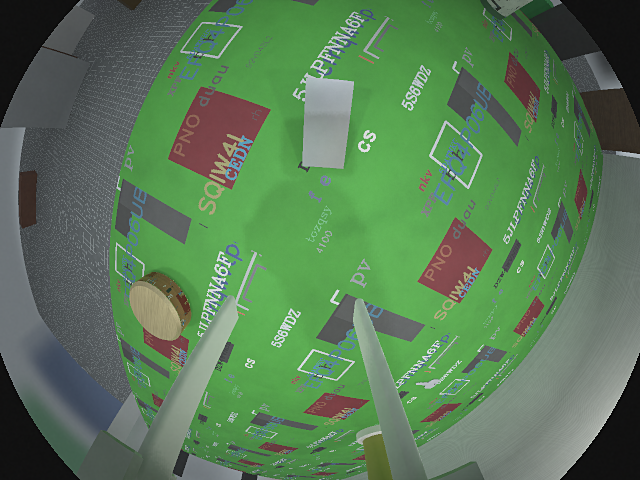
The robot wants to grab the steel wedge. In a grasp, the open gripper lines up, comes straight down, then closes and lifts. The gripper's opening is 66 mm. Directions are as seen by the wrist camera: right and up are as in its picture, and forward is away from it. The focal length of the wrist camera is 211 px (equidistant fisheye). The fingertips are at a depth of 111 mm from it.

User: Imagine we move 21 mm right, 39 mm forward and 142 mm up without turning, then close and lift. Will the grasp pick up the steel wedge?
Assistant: Yes.

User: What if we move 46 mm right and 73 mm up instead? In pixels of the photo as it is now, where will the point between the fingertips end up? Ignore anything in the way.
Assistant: (377, 179)

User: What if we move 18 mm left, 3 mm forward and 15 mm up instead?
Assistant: (263, 281)

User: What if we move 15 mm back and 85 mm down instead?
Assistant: (298, 430)

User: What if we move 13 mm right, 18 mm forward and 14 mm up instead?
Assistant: (318, 280)
